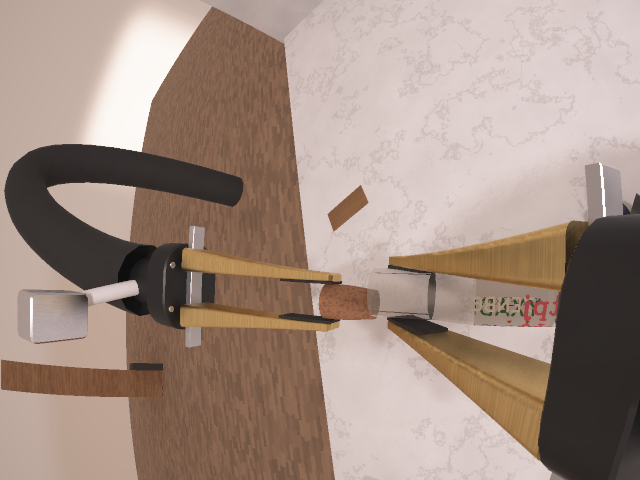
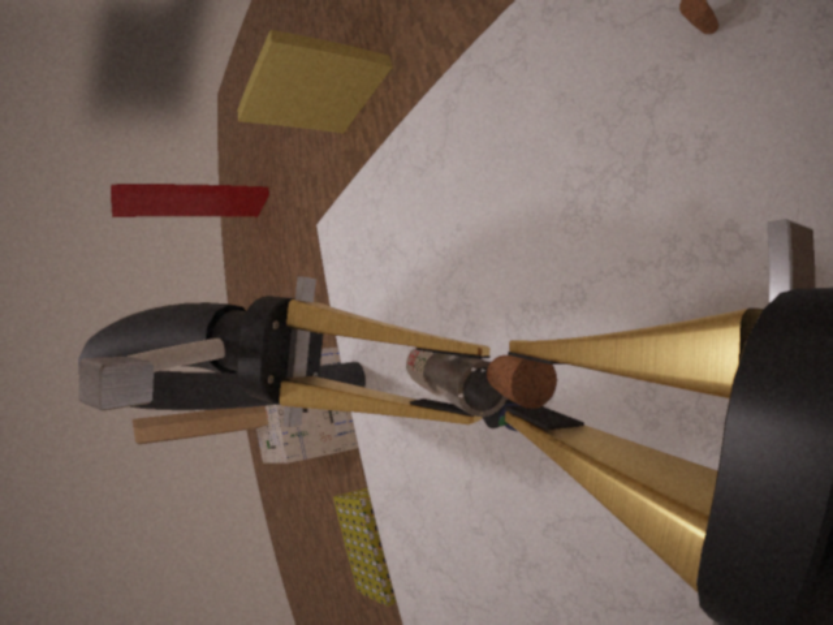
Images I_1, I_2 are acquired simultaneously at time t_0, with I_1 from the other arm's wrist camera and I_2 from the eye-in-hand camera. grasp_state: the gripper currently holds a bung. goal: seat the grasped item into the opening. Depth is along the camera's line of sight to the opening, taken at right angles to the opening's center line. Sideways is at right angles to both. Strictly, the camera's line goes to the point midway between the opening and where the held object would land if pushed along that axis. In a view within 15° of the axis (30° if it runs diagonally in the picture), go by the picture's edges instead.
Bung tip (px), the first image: (375, 304)
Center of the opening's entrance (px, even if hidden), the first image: (374, 291)
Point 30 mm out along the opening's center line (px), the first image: (326, 288)
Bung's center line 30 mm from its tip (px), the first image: (329, 301)
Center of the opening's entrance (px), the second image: (484, 389)
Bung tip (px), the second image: (503, 372)
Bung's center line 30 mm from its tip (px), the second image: (532, 381)
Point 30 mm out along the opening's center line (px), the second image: (510, 400)
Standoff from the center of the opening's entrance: 1.6 mm
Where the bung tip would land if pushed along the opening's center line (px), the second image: (502, 372)
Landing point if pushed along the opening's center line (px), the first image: (378, 304)

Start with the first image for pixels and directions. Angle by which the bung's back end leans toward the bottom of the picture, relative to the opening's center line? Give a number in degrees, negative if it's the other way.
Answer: -0.1

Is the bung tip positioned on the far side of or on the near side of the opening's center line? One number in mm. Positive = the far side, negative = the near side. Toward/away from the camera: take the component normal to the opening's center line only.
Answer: 9.8

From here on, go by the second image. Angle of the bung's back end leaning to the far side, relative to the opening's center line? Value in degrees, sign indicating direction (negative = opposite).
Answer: -0.2
